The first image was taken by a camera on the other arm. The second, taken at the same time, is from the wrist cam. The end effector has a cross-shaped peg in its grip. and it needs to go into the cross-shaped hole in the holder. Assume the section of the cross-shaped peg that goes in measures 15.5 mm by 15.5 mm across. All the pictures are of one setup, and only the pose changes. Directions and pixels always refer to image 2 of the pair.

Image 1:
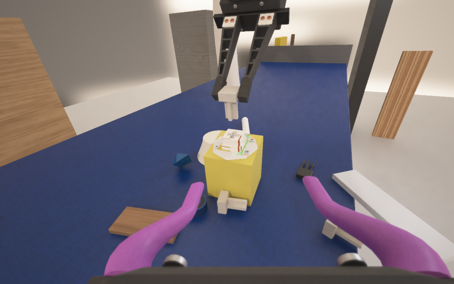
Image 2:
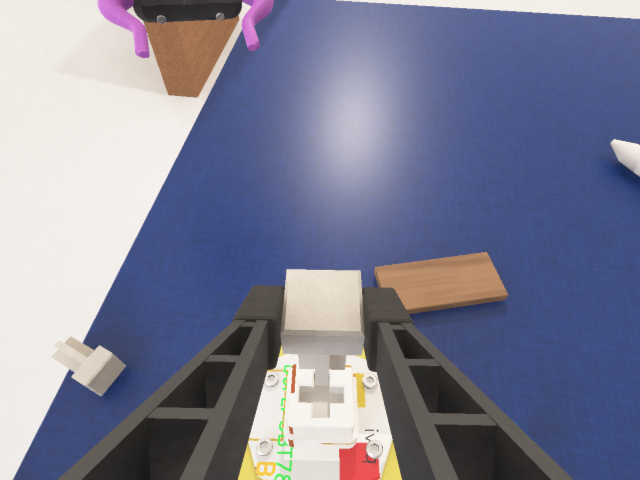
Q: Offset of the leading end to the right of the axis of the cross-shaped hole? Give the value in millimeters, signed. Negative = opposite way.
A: 0.0
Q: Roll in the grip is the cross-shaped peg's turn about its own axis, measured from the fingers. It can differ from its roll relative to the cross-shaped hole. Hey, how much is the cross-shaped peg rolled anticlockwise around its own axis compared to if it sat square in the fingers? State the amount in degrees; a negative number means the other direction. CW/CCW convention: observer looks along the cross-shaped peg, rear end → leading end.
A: 0
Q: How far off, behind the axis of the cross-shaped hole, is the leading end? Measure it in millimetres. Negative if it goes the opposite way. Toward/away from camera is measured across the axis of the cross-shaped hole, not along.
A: 0.0
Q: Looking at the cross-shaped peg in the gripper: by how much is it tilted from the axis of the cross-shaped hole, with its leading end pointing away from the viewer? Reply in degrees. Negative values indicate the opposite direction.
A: 0

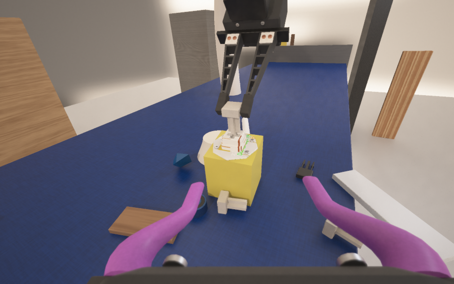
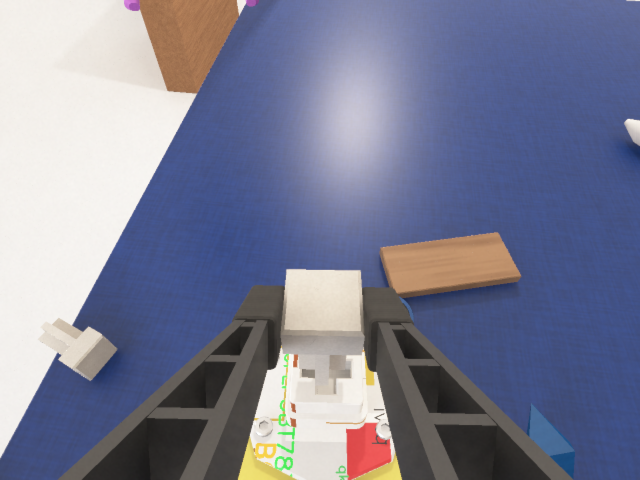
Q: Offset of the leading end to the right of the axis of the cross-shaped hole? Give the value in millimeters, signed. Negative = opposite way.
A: -1.7
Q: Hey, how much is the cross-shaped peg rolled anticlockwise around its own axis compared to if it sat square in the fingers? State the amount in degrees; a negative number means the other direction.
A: 0
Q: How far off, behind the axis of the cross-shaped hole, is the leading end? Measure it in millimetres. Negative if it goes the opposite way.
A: -0.7
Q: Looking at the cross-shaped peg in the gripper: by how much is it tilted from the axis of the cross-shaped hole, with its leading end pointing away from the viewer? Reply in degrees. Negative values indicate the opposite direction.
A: 0

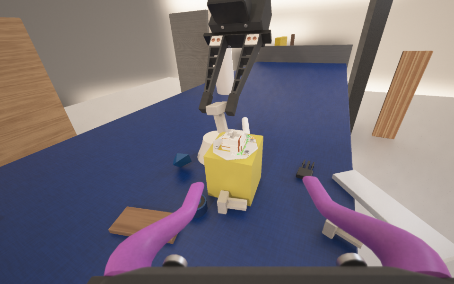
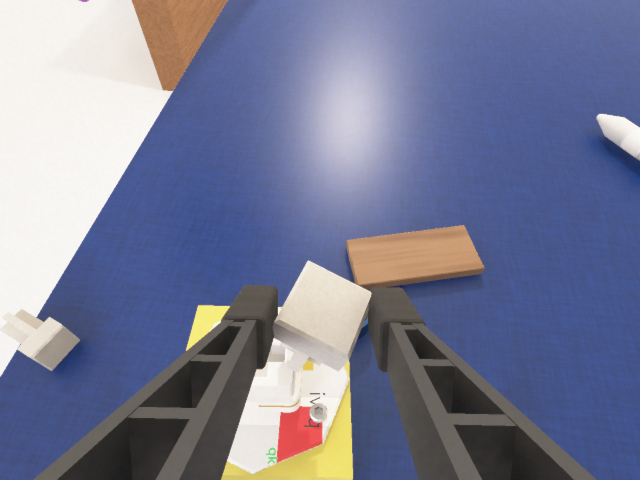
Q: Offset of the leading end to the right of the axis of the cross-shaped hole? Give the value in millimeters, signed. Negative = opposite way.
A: 14.6
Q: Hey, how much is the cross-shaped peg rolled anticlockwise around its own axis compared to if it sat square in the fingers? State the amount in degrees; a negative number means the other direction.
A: -23
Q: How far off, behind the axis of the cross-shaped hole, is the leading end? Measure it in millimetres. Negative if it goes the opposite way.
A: -3.7
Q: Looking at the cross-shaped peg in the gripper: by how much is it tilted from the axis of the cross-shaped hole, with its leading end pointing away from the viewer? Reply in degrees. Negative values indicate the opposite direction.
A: 12

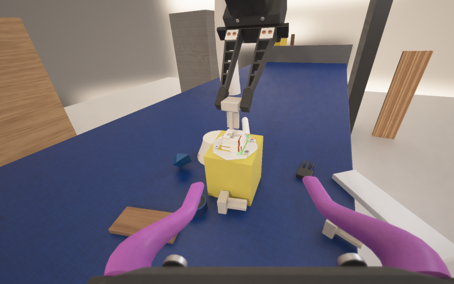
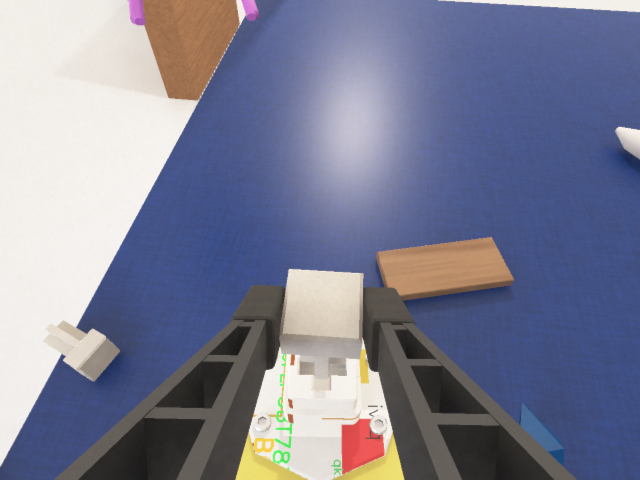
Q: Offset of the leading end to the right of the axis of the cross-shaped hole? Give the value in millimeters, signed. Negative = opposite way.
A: 0.1
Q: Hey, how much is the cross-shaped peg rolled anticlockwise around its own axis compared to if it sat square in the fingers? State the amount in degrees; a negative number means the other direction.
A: -3
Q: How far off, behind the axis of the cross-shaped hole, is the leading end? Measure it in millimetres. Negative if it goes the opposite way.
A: -1.8
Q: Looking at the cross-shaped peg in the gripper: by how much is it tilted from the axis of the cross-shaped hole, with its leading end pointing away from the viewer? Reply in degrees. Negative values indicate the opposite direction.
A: 6
